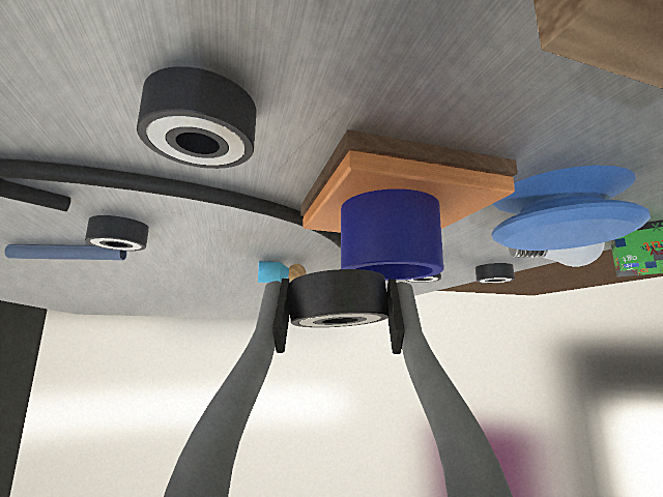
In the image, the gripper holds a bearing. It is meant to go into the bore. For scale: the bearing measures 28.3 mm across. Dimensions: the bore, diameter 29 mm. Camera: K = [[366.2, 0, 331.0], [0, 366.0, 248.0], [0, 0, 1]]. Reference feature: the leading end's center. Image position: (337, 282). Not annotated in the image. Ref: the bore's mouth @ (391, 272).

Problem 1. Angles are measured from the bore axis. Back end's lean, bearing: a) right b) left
a
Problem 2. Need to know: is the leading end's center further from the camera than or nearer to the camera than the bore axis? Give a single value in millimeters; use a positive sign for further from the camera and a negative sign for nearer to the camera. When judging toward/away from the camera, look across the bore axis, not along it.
-23
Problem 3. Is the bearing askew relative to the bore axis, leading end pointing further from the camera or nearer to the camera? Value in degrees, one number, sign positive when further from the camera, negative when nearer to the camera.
+4
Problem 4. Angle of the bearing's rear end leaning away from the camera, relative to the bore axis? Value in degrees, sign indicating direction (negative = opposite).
-4
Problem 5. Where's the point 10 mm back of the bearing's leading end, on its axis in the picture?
(339, 316)
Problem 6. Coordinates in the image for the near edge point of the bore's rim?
(394, 263)
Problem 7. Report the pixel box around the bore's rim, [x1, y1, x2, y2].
[350, 263, 433, 279]
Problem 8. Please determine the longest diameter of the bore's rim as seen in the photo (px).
82 px
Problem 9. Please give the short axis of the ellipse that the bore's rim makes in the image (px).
15 px
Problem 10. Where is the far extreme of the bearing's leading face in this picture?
(340, 292)
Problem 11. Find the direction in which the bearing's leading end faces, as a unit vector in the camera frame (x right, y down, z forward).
[-0.06, -0.94, 0.33]
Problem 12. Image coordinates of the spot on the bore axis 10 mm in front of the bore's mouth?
(392, 300)
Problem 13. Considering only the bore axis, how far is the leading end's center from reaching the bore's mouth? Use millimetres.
7 mm
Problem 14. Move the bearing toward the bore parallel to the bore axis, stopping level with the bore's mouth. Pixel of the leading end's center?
(337, 258)
